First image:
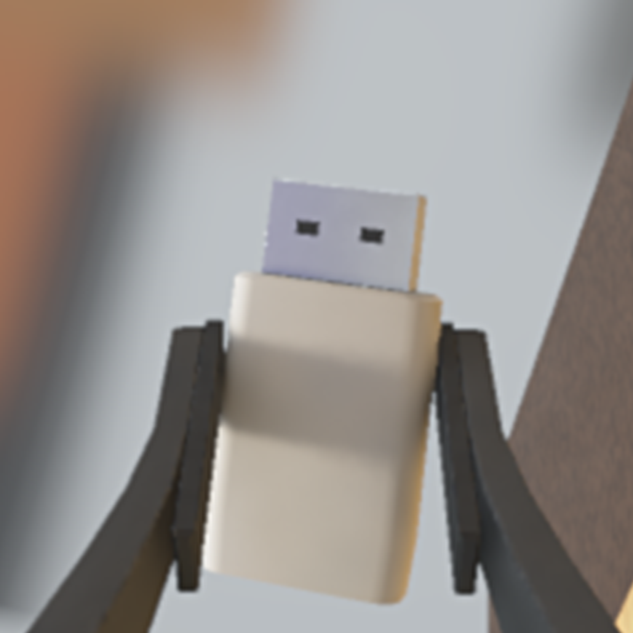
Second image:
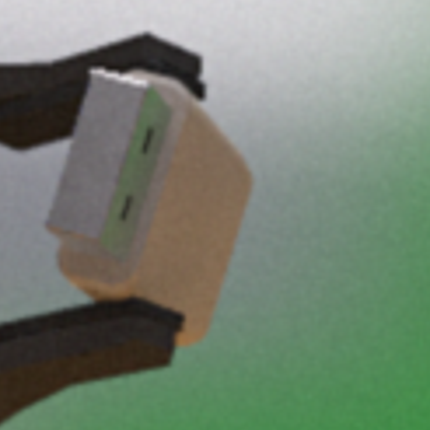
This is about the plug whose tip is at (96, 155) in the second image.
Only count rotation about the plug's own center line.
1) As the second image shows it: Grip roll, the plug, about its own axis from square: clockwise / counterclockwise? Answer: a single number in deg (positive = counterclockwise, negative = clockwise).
-14
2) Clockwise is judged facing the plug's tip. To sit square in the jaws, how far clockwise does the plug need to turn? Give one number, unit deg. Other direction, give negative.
-14
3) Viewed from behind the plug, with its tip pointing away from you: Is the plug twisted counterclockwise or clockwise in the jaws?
Counterclockwise
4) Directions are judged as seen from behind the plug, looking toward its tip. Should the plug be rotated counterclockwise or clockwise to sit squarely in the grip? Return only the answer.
Clockwise
